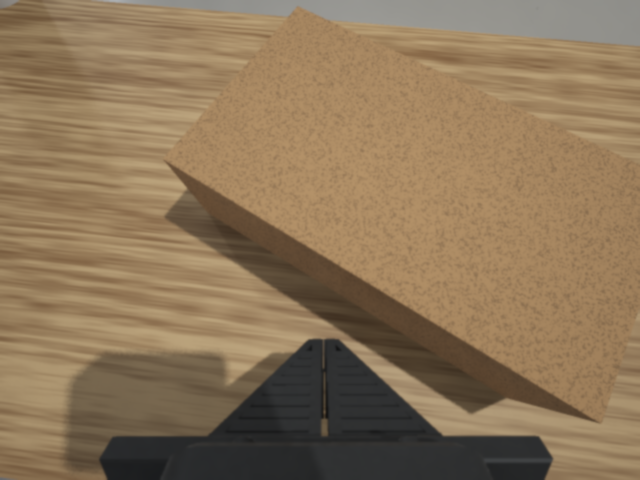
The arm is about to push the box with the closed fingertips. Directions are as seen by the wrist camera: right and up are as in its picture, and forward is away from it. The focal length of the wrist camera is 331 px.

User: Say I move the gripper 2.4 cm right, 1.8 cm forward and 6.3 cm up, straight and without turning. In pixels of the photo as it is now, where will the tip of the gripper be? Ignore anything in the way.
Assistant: (381, 176)

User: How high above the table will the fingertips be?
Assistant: 5.2 cm

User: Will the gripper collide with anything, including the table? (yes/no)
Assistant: yes
